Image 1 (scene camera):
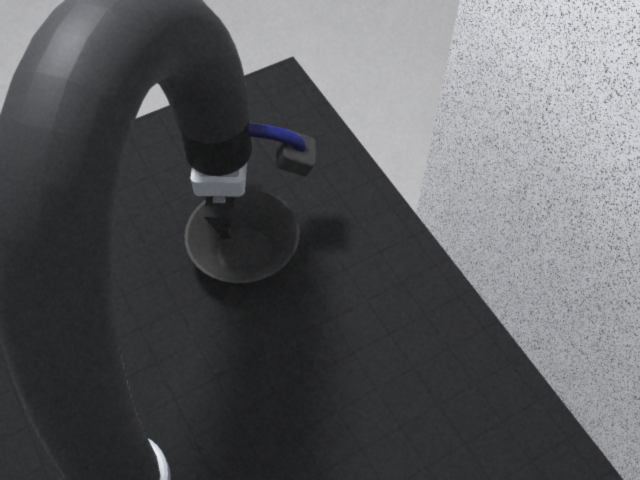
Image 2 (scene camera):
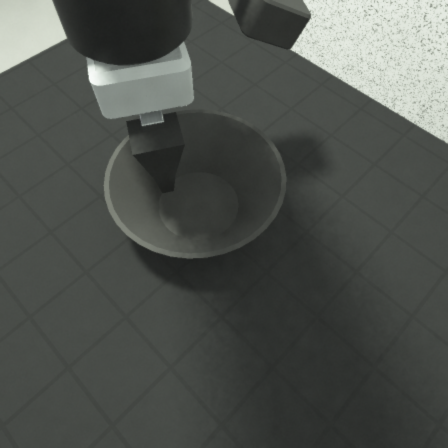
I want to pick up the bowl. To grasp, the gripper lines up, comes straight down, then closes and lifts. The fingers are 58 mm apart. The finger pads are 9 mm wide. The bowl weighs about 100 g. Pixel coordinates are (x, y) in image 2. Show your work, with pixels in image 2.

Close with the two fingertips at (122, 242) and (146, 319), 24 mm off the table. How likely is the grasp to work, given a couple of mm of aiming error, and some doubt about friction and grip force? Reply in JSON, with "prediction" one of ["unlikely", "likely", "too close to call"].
Way in: a finger hits the bowl at (121, 225).
Answer: {"prediction": "unlikely"}
